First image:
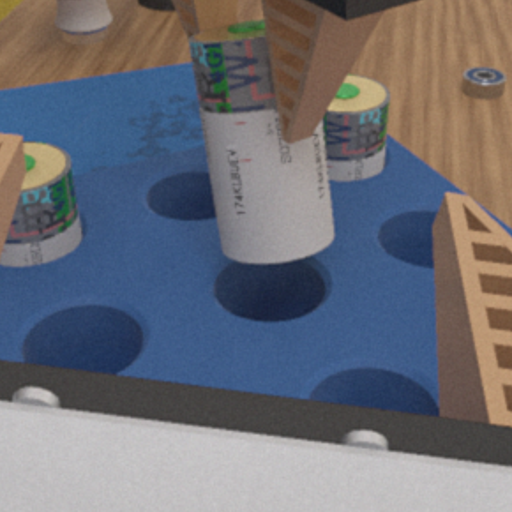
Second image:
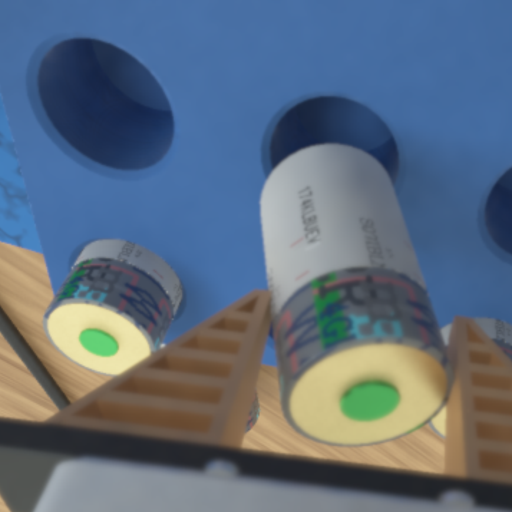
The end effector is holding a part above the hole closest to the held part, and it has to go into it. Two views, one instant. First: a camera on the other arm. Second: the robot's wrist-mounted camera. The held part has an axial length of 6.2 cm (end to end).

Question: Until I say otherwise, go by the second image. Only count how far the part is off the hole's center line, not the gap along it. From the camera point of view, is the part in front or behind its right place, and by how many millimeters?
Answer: Behind, 3.0 mm
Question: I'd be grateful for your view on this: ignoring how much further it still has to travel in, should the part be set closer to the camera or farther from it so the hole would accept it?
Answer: closer
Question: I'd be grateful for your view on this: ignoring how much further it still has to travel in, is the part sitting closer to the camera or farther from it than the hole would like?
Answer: farther
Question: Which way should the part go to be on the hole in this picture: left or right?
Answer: left
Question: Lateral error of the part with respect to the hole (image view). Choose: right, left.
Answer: Right
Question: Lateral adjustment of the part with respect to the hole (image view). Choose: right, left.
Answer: Left
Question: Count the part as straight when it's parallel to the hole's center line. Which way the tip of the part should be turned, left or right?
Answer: It should be turned to the right.
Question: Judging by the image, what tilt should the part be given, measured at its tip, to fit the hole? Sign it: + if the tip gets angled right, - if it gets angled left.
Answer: 15°
